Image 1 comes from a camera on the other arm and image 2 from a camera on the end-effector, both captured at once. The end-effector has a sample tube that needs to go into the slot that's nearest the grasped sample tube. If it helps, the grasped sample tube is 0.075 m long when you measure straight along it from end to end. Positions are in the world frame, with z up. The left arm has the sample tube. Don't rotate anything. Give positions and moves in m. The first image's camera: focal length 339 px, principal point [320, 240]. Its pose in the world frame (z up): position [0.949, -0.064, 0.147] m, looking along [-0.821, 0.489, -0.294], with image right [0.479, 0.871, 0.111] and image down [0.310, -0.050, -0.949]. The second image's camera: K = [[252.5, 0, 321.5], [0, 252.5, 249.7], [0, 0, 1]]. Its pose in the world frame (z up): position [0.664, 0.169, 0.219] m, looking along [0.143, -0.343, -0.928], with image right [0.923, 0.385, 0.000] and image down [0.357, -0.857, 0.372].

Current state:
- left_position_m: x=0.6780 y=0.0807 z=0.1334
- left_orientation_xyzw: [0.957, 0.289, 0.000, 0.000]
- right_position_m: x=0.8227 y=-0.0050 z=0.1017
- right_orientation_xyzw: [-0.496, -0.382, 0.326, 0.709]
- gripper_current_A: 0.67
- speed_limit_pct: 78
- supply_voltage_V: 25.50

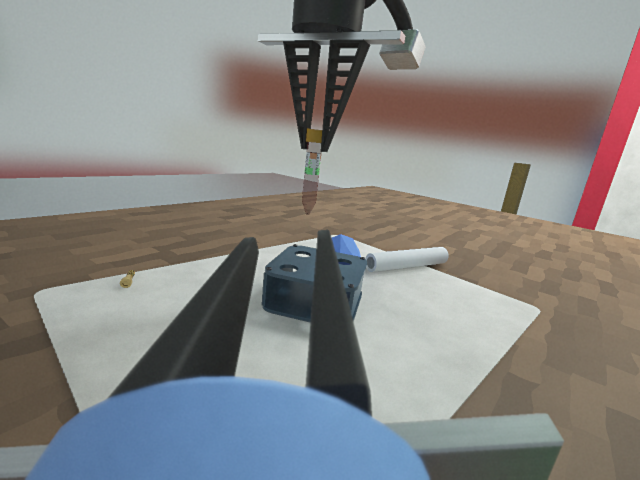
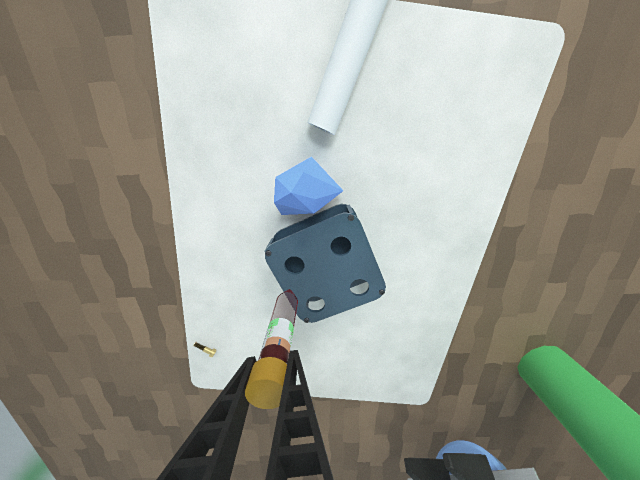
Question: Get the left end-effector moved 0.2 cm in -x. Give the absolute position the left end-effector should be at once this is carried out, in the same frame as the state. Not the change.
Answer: x=0.6760 y=0.0807 z=0.1334
